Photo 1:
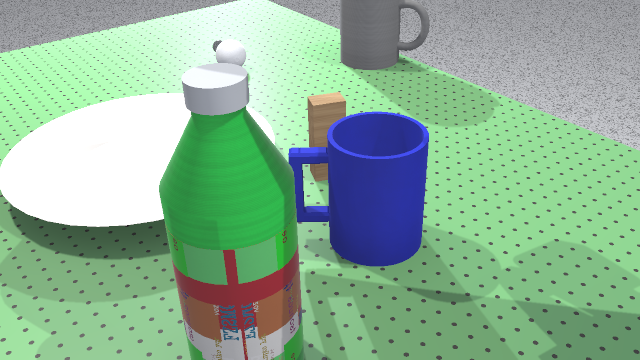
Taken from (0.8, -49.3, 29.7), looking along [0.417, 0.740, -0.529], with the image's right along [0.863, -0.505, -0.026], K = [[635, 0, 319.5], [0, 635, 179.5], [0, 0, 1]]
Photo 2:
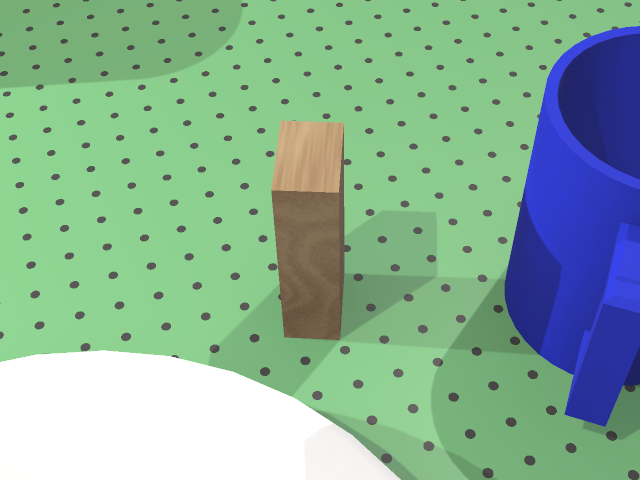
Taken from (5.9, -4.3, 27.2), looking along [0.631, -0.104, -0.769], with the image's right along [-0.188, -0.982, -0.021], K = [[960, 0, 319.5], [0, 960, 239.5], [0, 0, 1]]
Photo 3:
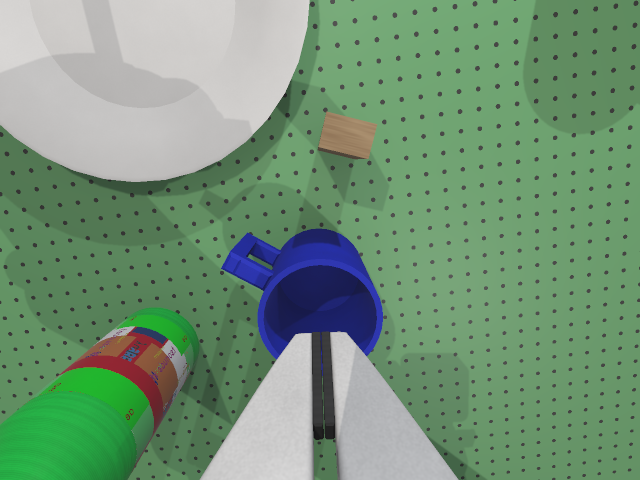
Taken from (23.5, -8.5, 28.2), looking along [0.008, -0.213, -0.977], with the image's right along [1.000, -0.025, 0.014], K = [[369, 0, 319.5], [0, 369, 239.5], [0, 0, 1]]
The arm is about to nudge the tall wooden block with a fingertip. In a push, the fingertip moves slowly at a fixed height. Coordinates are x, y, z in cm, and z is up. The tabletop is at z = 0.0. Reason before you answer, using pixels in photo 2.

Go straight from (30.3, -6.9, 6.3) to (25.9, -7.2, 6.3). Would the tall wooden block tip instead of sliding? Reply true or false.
Center of mass: (312, 237)
Path: (270, 74) to (304, 165)
The push is 6.3 cm up, and the edge of the base is 1.6 cm past the center of mass.
Tipping takes table friction over about 0.3, and most tables have more.
Answer: true
